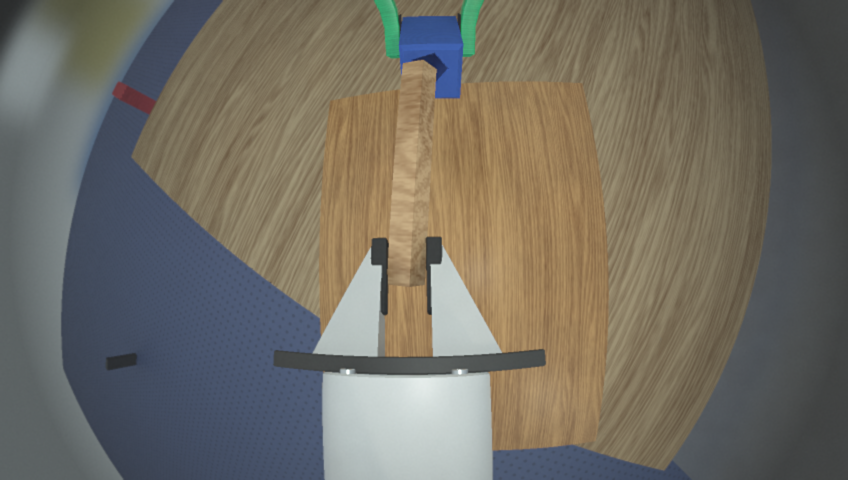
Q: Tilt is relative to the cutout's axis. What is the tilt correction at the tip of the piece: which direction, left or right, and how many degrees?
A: Left, 4°
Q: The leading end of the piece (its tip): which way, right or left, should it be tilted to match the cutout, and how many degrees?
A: Left, 4°
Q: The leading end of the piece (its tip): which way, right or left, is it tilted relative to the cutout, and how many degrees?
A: Right, 4°
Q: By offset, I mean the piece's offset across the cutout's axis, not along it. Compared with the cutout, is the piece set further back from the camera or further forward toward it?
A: Further forward
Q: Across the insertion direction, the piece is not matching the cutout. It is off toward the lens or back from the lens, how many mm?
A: Toward the lens, 7 mm.
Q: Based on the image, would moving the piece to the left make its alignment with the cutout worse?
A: Yes
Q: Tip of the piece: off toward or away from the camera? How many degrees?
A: Toward, 29°
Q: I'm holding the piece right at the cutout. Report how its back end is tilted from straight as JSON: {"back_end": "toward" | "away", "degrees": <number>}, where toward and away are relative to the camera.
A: {"back_end": "away", "degrees": 29}
